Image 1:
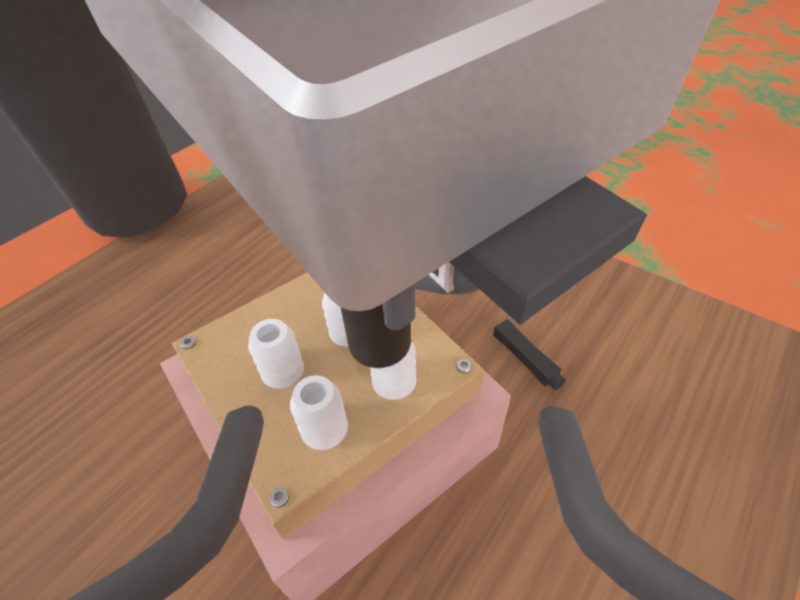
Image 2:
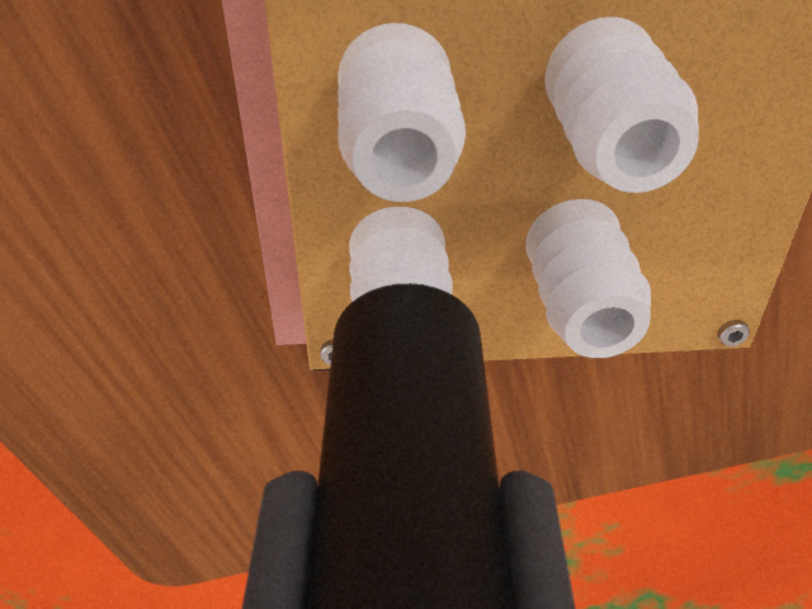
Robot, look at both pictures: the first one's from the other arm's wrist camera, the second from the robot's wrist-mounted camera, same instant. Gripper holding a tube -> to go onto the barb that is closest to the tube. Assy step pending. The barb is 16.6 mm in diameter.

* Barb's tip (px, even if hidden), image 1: [391, 343]
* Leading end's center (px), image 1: [379, 341]
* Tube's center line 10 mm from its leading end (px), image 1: [377, 323]
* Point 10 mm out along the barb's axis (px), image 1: [389, 325]
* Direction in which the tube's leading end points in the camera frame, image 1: [0.03, 0.62, 0.78]
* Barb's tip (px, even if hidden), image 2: [405, 337]
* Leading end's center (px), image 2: [407, 340]
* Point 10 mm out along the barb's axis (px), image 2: [410, 386]
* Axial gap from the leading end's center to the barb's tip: 5.3 mm
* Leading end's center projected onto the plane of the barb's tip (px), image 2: [404, 315]
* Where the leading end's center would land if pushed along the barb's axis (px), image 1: [380, 350]
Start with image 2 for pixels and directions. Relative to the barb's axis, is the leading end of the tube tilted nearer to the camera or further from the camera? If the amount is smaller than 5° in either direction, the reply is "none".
none
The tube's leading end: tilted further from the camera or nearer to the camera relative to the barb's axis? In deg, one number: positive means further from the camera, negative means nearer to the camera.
+2
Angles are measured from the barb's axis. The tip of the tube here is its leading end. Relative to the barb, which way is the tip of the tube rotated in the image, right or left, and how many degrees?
Right, 3 degrees
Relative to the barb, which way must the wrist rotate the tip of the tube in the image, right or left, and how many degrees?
Left, 3 degrees
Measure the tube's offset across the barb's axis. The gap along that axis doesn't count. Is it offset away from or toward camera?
Toward
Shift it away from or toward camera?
Away
